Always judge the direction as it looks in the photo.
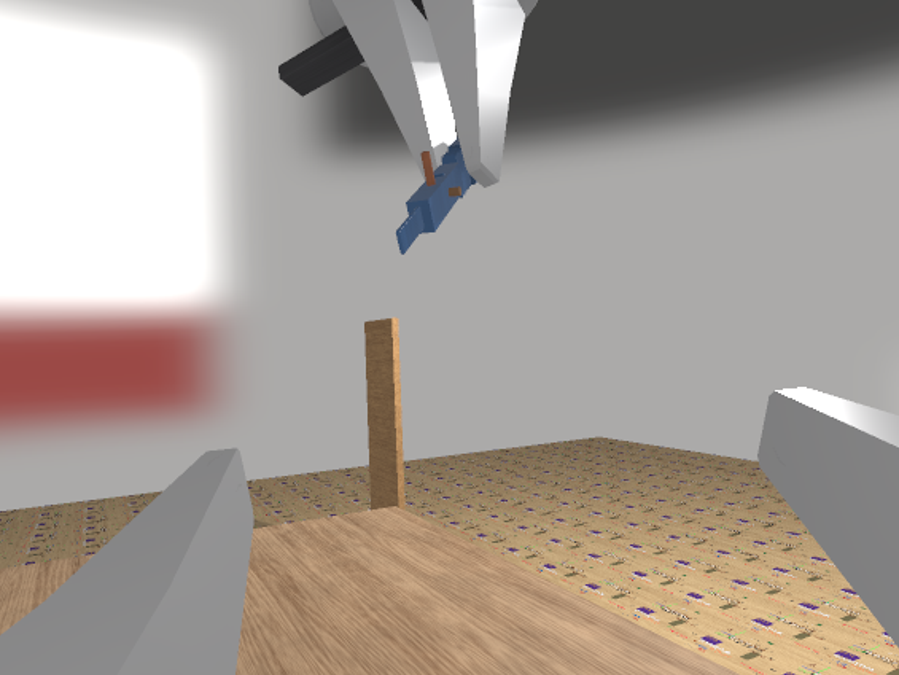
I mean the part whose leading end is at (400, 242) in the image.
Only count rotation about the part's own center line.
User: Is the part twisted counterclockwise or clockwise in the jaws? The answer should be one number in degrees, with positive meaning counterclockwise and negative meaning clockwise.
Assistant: -13.9
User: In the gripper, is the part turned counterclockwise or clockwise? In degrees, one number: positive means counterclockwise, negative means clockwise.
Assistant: -13.9
